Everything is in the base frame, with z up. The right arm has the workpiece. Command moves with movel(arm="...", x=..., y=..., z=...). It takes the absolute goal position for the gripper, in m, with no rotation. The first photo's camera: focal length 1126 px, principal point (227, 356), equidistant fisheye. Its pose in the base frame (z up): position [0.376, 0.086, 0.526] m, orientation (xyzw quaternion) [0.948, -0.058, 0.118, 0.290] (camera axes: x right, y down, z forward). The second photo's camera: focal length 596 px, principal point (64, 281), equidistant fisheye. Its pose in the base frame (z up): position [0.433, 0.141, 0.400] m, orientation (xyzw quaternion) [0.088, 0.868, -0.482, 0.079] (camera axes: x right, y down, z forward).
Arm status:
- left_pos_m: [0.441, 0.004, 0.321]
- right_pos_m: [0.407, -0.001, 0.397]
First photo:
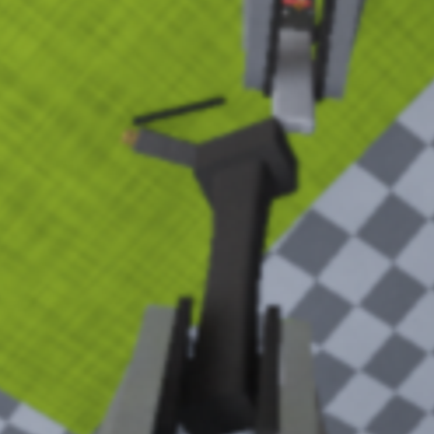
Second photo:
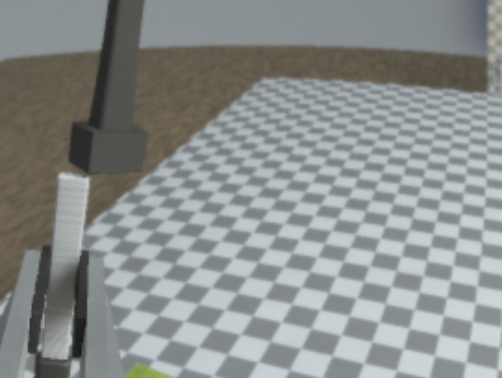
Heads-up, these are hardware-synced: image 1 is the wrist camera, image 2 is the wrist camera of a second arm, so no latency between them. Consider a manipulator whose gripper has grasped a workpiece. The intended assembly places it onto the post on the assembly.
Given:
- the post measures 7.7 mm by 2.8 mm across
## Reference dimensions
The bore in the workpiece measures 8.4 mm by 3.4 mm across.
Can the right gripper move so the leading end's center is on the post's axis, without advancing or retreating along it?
movel(arm="right", x=0.415, y=0.004, z=0.399)
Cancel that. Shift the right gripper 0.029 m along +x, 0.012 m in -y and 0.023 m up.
movel(arm="right", x=0.436, y=-0.013, z=0.420)
